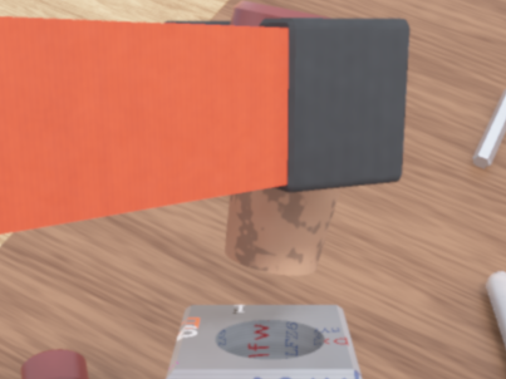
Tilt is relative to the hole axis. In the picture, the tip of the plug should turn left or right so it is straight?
right
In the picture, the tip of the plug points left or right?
left
